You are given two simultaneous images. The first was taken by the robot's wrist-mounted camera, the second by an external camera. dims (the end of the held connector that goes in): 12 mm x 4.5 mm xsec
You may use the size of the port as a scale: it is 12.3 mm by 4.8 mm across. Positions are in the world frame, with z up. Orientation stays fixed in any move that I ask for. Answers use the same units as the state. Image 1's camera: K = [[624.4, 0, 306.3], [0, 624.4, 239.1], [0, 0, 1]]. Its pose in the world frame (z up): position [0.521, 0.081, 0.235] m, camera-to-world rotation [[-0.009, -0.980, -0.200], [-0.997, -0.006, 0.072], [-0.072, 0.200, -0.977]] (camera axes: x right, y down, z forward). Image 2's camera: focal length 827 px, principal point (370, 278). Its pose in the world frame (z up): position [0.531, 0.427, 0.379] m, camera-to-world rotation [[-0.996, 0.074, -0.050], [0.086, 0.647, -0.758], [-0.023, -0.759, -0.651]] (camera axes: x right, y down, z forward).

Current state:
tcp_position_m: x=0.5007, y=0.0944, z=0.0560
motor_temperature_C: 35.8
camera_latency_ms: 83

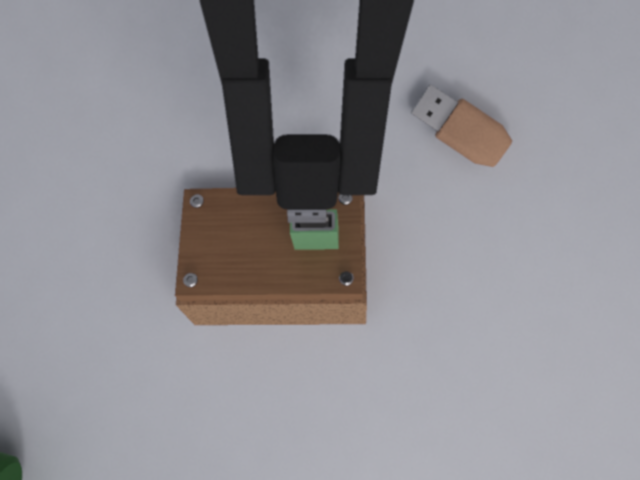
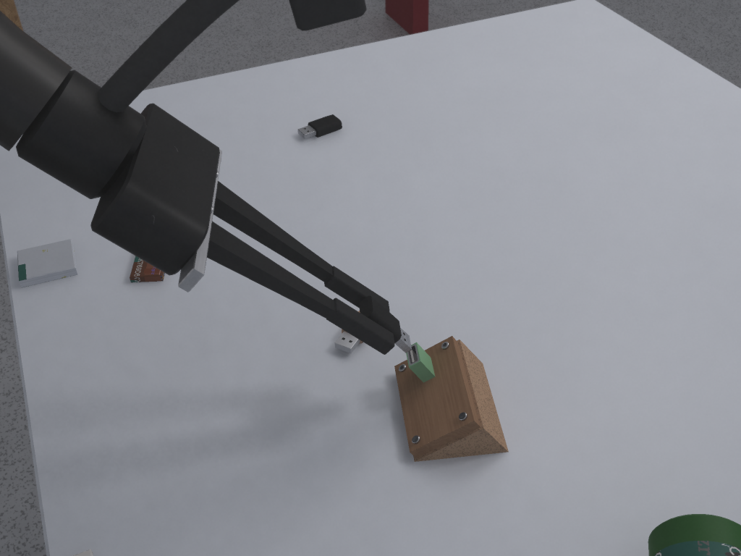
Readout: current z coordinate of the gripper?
0.0560

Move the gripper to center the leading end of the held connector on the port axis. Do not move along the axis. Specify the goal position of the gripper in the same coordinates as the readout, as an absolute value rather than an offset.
x=0.5030, y=0.0931, z=0.0546
